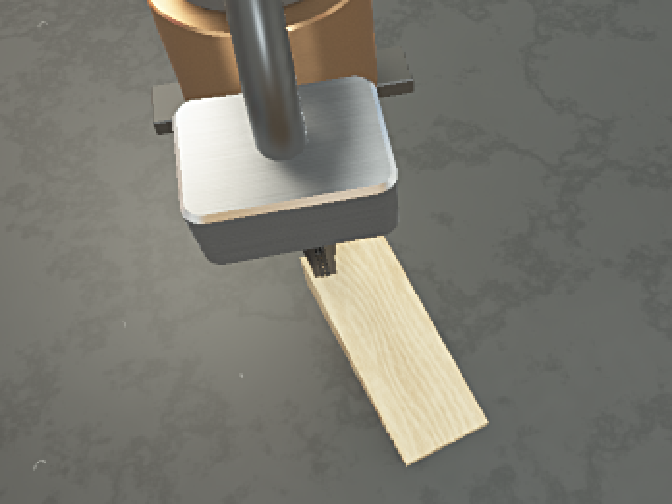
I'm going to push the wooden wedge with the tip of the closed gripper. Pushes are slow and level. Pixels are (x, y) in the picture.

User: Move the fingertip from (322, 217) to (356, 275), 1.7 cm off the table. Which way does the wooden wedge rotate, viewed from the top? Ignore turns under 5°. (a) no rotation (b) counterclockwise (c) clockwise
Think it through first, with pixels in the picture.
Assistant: In the picture, it goes mostly down.
The center of mass is at (378, 319). Projected to the push's height, it's at (376, 310).
The push's line passes through the center of mass.
Pushing down, through the center of mass, slides it with almost no turn.
Answer: a
